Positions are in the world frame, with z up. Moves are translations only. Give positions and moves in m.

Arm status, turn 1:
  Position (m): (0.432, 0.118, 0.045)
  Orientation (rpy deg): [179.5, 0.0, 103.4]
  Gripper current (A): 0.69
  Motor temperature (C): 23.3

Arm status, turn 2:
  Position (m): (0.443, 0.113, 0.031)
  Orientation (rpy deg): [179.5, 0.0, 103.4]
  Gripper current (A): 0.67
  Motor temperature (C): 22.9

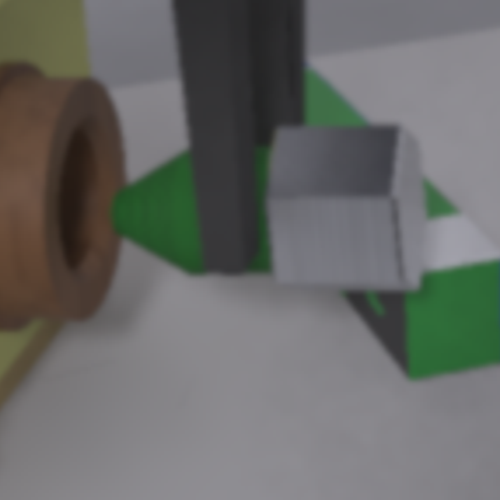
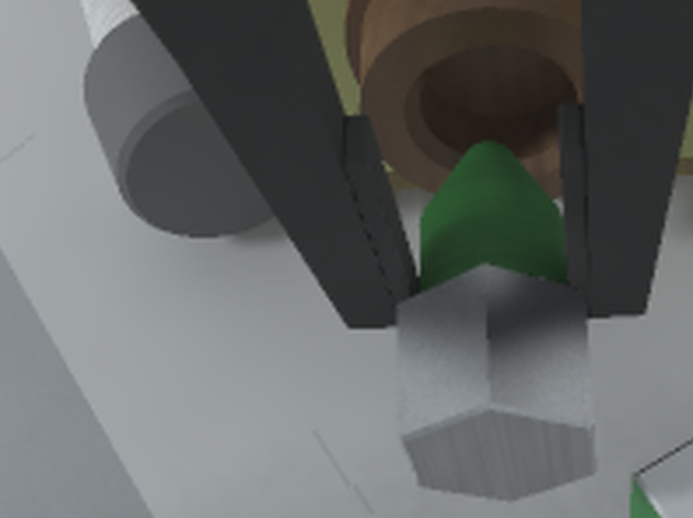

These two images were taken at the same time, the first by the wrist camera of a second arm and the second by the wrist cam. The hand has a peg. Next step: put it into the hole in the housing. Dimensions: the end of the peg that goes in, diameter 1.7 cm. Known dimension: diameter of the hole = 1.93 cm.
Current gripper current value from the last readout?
0.67 A

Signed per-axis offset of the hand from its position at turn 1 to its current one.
(0.011, -0.005, -0.014)

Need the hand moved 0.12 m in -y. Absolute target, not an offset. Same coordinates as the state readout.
(0.443, -0.007, 0.031)
